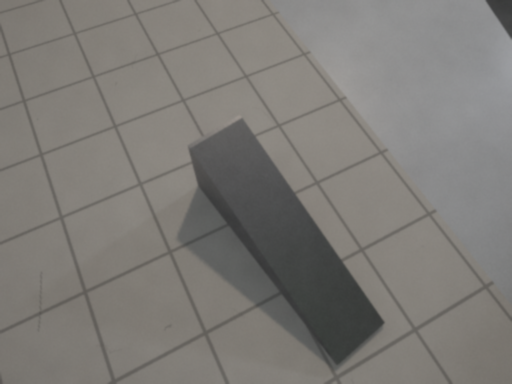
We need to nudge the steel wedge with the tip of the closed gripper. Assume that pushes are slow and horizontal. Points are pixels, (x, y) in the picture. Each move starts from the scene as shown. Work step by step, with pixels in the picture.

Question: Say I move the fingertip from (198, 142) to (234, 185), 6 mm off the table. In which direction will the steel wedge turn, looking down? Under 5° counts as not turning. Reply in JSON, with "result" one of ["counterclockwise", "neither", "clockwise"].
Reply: Center of mass: (264, 215)
The line of the push goes through the center of mass.
That leaves almost no lever to turn it.
Answer: {"result": "neither"}

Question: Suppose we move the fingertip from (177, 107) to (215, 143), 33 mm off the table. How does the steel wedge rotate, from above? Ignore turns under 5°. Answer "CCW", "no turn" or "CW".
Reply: Center of mass: (264, 215)
Looking along the push, its line passes 1 mm left of the center of mass.
That leaves almost no lever to turn it.
Answer: no turn

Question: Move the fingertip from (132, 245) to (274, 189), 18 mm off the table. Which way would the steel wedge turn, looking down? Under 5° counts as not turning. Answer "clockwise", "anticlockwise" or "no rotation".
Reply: Center of mass: (264, 215)
Looking along the push, its line passes 8 mm left of the center of mass.
Pushing on the left turns it clockwise.
Answer: clockwise

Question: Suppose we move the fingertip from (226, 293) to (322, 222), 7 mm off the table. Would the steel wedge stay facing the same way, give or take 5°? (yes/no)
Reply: Center of mass: (264, 215)
Looking along the push, its line passes 18 mm right of the center of mass.
Pushing on the right turns it counterclockwise.
Answer: no

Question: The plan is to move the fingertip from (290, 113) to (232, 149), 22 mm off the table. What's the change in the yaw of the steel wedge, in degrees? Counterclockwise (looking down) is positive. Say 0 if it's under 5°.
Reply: Center of mass: (264, 215)
Looking along the push, its line passes 34 mm right of the center of mass.
Pushing on the right turns it counterclockwise.
Answer: 11

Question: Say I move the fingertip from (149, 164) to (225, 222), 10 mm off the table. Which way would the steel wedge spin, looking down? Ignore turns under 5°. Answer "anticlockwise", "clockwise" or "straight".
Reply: Center of mass: (264, 215)
Looking along the push, its line passes 13 mm right of the center of mass.
The fingertip meets that side 76° from head-on, so it slides along it, and the force ends up near the center of mass.
Answer: straight
